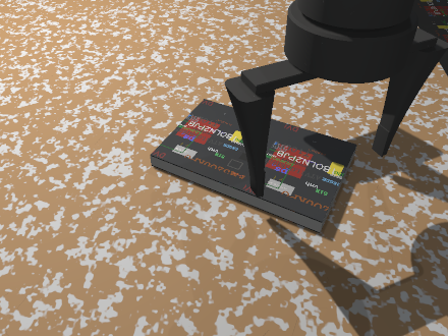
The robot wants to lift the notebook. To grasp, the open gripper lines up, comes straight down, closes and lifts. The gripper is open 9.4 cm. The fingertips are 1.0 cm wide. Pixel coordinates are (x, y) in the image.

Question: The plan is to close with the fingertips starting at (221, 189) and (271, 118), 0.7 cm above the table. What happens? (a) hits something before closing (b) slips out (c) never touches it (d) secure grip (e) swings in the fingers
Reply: d
